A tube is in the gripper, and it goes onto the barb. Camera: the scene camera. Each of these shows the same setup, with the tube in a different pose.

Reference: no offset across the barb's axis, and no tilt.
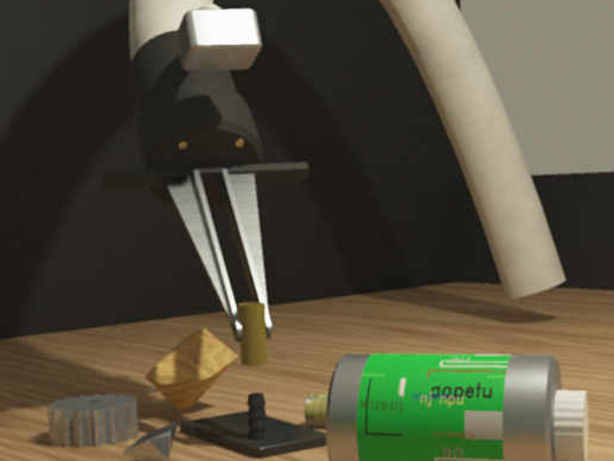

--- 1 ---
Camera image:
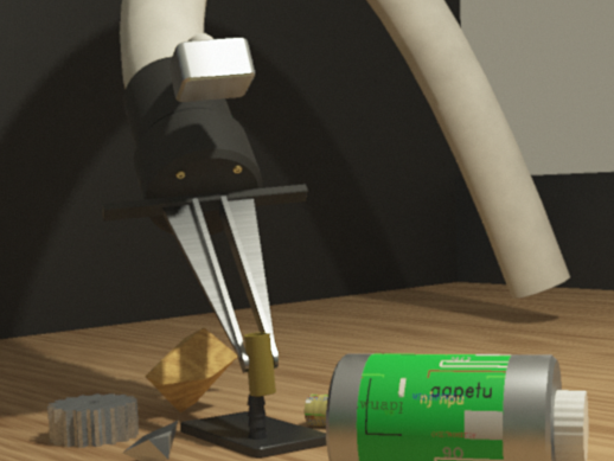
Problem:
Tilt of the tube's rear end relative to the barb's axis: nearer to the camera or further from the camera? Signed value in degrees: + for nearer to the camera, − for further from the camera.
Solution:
+1
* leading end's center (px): (262, 393)
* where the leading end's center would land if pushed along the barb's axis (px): (262, 394)

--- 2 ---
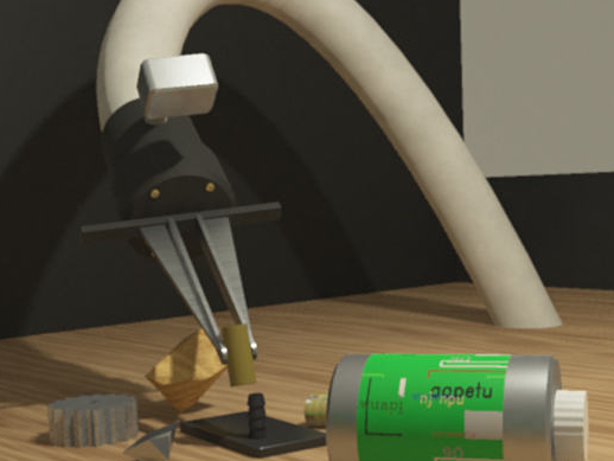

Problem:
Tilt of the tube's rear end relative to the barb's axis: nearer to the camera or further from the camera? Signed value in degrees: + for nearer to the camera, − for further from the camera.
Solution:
-8
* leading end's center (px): (243, 384)
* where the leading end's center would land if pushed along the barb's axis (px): (244, 394)

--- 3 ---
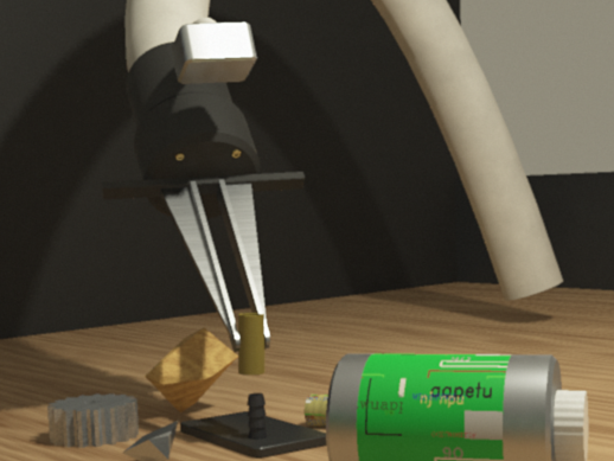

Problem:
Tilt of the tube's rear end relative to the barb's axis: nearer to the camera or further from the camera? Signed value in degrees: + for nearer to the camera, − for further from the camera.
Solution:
-1
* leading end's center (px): (251, 373)
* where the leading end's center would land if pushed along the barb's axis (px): (252, 392)

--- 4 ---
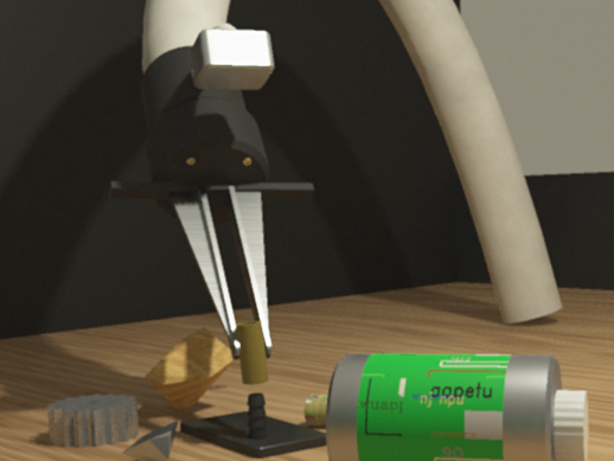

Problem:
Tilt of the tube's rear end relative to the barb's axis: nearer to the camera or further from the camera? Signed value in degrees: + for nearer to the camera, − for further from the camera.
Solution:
0
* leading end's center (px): (255, 381)
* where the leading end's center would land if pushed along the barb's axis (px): (256, 392)

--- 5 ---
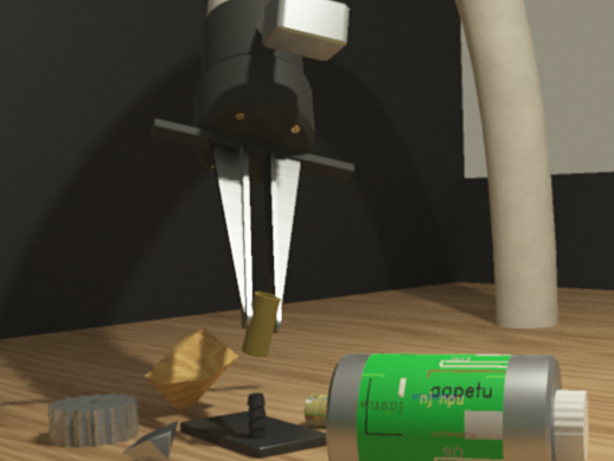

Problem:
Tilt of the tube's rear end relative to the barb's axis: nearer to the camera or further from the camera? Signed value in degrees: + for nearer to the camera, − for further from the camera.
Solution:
+4
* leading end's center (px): (254, 353)
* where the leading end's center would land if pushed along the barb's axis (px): (256, 394)

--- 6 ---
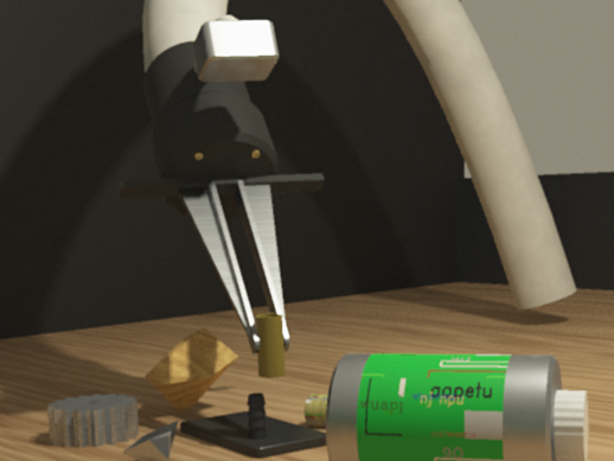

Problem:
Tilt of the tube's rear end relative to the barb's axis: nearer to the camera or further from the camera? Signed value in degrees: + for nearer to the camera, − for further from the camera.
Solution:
+2
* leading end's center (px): (272, 375)
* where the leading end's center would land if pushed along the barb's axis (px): (272, 394)
